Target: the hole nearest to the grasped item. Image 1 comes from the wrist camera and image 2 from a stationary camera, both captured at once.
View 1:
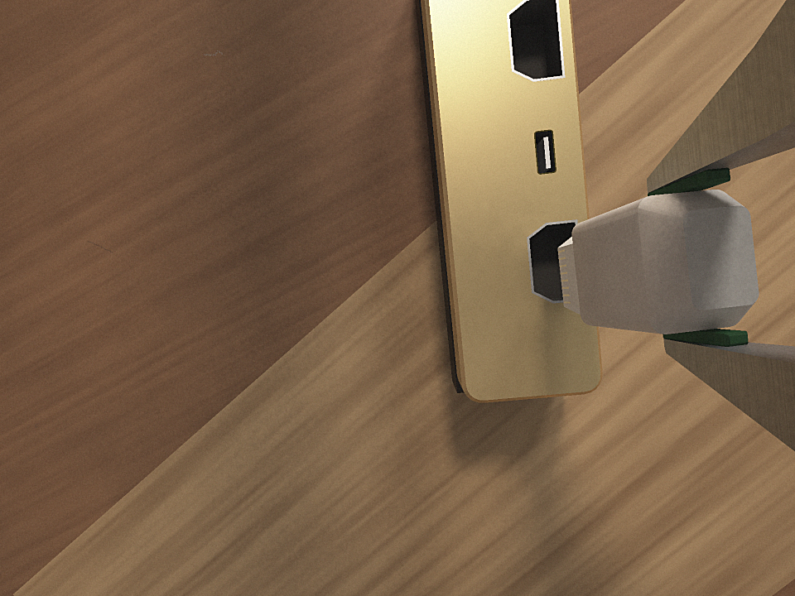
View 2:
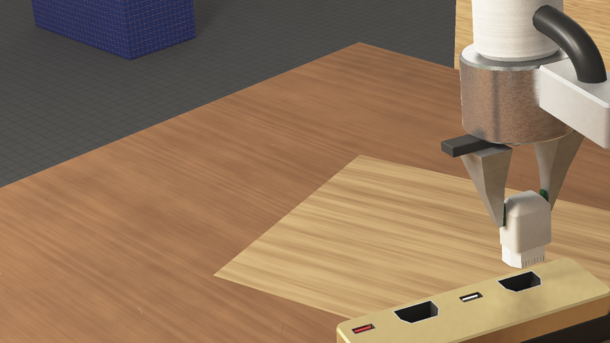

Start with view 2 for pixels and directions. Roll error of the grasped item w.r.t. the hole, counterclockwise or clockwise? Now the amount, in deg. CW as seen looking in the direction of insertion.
0°
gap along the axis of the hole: 12.1 mm
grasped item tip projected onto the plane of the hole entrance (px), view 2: (524, 277)
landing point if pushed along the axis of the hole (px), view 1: (566, 275)

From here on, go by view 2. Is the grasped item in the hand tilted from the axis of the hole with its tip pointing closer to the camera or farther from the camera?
closer

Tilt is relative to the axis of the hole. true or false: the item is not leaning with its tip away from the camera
true
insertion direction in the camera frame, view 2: [0.04, 0.89, 0.45]
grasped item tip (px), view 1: (584, 274)
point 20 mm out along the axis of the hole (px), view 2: (523, 253)

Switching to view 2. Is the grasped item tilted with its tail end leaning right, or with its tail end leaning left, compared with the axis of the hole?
left

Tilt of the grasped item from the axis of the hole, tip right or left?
right

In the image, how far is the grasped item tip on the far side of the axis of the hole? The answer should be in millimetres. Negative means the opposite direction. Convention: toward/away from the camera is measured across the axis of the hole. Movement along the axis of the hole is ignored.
5.2
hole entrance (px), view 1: (554, 262)
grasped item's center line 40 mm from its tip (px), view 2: (524, 197)
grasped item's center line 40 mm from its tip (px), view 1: (717, 258)

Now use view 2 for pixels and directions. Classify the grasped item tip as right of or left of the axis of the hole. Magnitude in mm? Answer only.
right, 1.7 mm

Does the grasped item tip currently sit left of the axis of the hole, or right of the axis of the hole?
right
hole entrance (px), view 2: (521, 282)
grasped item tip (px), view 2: (526, 260)

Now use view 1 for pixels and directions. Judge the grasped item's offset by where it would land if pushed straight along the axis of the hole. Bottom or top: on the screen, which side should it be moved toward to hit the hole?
top

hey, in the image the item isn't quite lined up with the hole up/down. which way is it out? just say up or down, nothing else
down

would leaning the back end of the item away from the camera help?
no

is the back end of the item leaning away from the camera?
yes
